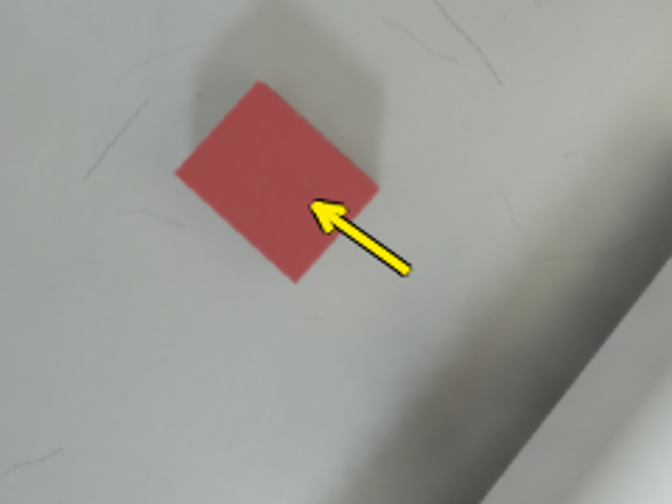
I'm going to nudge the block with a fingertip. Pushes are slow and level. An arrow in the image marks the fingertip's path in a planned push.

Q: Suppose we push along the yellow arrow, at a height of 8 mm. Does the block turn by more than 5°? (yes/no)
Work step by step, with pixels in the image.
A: The push goes from (405, 269) to (317, 206).
In the image, it goes mostly left.
The center of mass is at (280, 179).
The push's line passes through the center of mass.
Pushing left, through the center of mass, slides it with almost no turn.
Answer: no
